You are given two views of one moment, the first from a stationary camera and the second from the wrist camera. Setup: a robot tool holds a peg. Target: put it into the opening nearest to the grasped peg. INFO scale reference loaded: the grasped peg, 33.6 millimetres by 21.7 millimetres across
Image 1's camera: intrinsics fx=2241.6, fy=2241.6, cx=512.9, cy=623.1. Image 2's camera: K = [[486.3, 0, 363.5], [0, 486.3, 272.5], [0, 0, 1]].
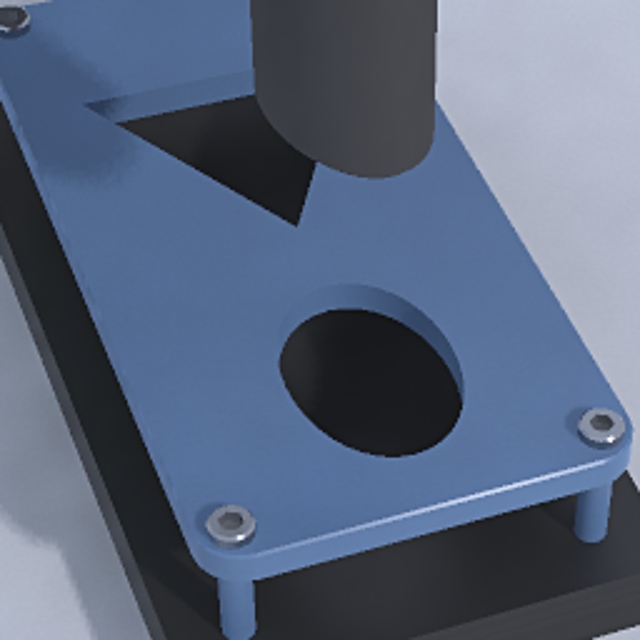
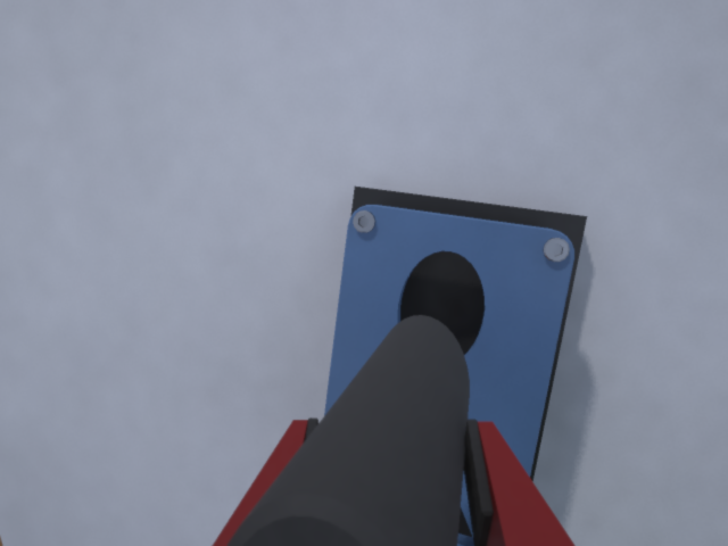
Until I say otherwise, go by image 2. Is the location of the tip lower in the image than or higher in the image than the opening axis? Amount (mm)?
Lower, 8.4 mm

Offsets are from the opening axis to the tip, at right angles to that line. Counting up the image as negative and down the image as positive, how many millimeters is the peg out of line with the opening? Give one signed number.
+8.4 mm

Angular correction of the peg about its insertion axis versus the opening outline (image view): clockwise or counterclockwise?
clockwise
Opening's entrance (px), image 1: (369, 367)
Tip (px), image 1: (343, 110)
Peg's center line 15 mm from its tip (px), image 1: (342, 18)
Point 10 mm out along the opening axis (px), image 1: (369, 318)
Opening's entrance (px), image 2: (440, 312)
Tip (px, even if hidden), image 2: (421, 386)
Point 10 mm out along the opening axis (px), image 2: (437, 319)
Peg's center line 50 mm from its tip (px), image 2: (372, 523)
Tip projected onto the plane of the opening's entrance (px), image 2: (438, 339)
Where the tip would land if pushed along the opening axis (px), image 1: (346, 332)

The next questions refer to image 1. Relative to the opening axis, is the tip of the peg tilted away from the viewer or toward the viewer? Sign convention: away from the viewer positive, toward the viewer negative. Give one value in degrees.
0
